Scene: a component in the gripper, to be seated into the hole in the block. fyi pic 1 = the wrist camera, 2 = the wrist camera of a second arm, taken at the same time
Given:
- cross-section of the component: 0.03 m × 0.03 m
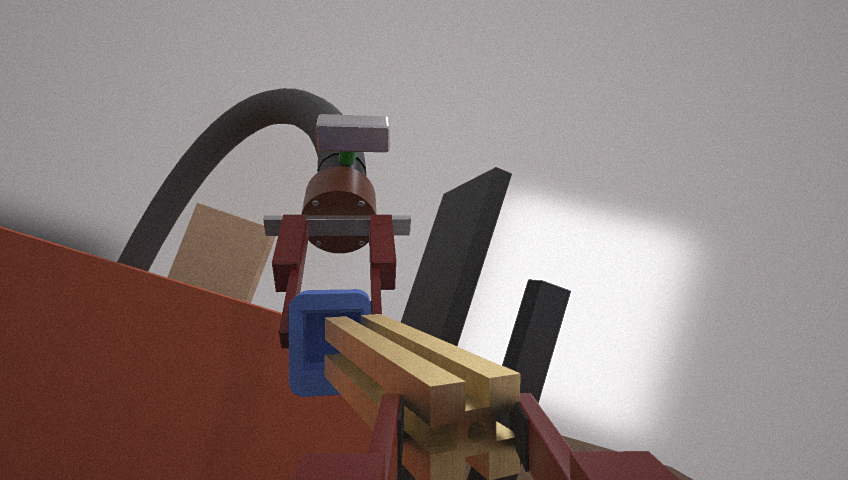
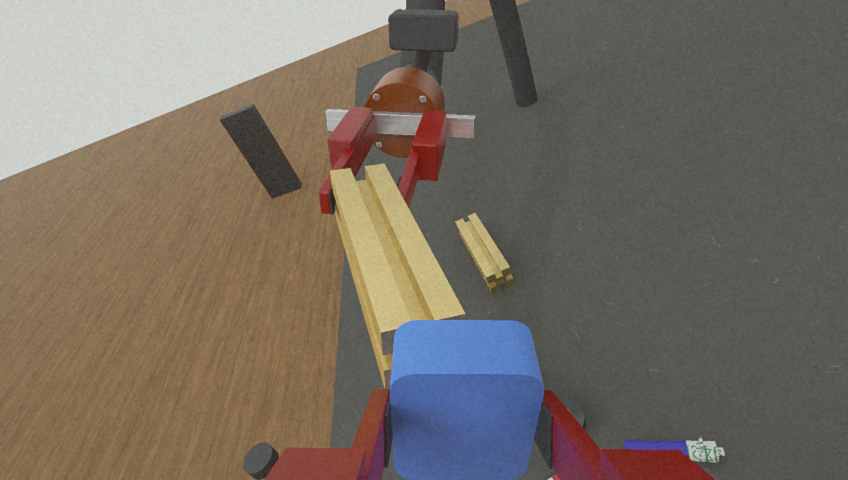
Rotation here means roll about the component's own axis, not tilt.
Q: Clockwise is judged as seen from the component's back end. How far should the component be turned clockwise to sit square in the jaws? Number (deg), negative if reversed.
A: 0
